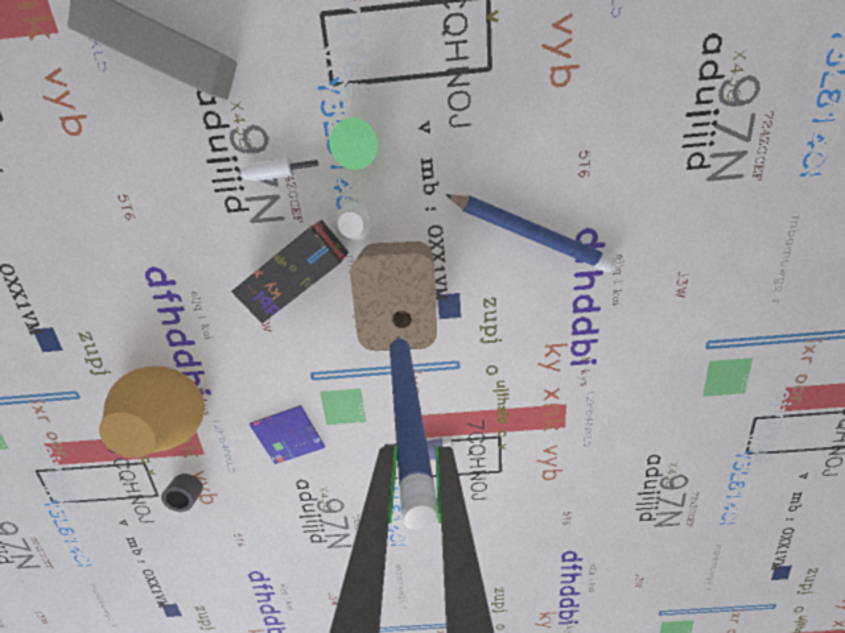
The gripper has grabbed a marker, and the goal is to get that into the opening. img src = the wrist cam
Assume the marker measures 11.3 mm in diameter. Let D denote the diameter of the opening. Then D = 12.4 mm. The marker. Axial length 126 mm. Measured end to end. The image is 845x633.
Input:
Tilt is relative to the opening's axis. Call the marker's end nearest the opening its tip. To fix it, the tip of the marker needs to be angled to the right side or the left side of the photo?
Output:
It needs to be angled to the right side.
